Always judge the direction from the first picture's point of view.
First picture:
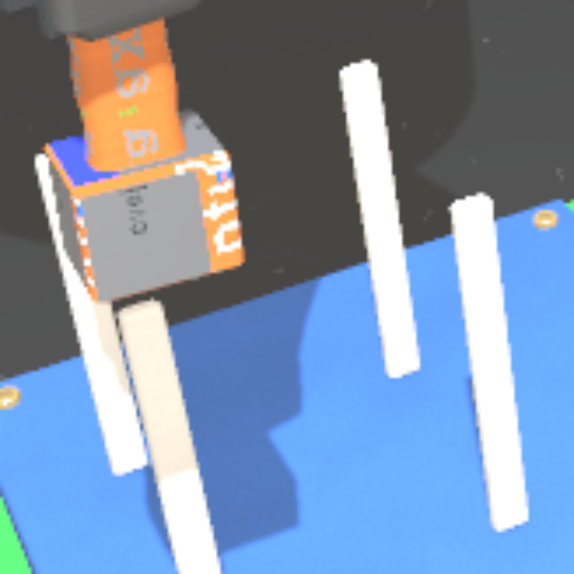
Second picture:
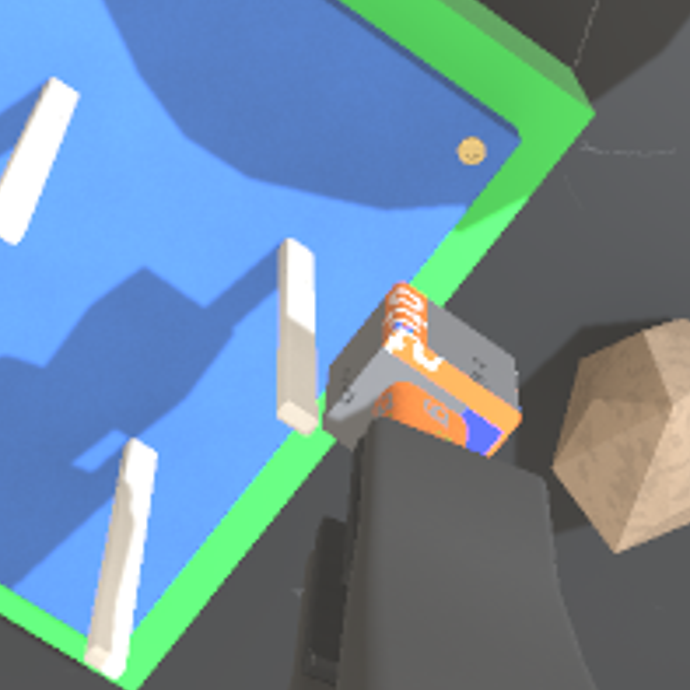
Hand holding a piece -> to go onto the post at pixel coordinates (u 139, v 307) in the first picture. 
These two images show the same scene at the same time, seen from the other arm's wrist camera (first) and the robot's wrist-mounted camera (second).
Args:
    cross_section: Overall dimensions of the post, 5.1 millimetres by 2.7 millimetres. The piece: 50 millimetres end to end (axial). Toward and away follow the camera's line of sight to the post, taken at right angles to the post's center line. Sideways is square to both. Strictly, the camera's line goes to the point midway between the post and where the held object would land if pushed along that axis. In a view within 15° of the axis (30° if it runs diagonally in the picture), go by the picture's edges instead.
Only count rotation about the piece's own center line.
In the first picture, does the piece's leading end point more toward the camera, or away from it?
Away
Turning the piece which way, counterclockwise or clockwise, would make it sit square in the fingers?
Counterclockwise
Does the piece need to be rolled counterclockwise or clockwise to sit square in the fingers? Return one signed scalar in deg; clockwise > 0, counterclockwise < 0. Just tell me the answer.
-14
